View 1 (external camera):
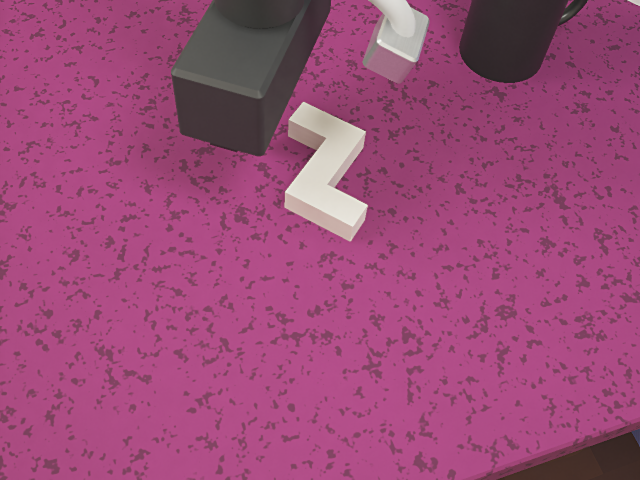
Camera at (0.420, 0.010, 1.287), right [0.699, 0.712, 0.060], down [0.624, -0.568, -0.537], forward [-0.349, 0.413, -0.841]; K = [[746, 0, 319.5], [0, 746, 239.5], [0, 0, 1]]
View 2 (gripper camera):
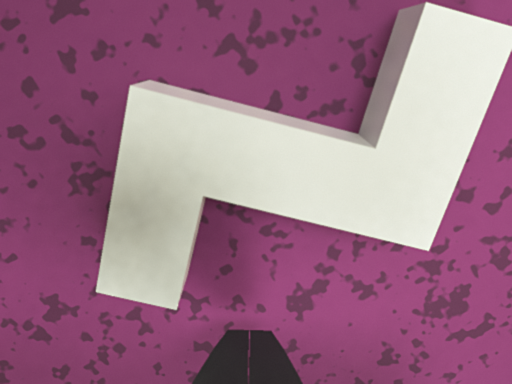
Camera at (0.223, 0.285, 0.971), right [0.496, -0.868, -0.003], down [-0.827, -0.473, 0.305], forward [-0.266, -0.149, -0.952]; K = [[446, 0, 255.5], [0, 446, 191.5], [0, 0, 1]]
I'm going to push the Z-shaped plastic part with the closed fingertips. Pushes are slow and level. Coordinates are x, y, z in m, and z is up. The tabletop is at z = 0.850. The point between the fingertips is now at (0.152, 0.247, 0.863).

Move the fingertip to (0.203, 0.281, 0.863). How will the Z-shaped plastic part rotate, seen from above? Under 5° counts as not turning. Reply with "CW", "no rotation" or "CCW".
CW
